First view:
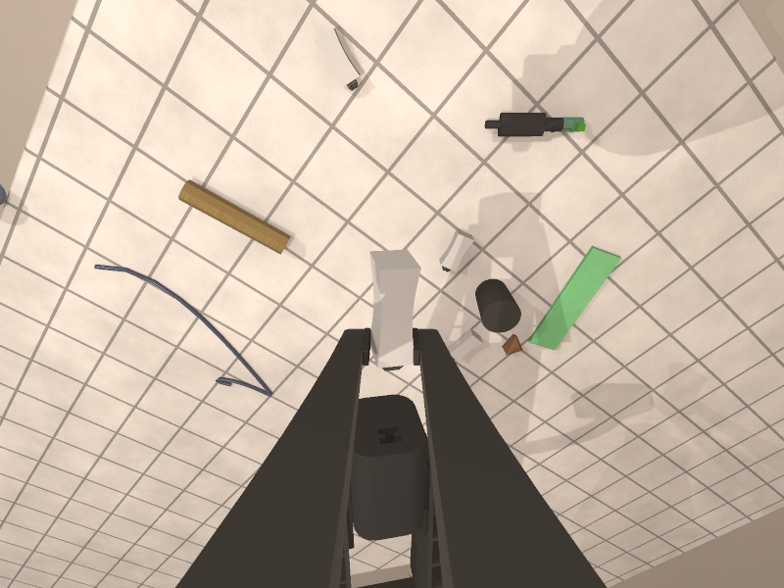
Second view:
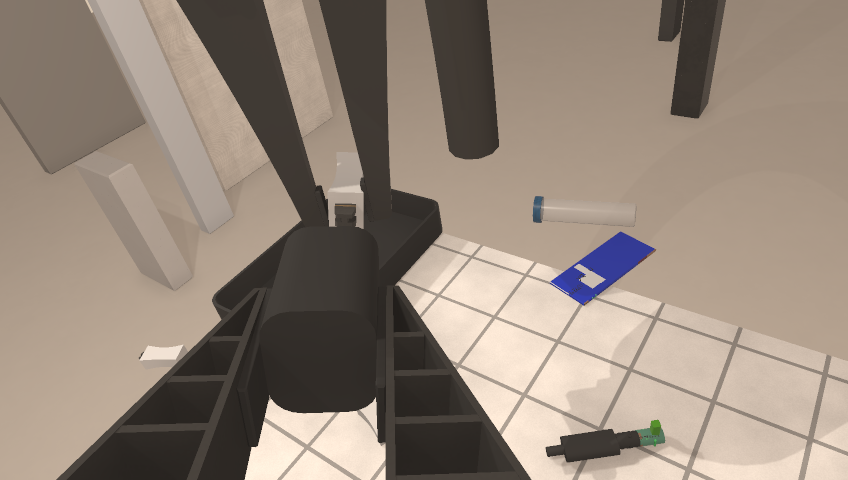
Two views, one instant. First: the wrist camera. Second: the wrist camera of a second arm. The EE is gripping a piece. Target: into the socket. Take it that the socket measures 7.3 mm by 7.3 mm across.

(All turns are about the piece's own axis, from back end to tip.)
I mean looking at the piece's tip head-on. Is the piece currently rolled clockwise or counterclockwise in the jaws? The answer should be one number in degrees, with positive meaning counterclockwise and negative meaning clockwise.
-12
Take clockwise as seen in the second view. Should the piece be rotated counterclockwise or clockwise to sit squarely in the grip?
counterclockwise
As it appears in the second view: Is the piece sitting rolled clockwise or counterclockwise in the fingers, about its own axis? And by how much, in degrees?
12 degrees clockwise
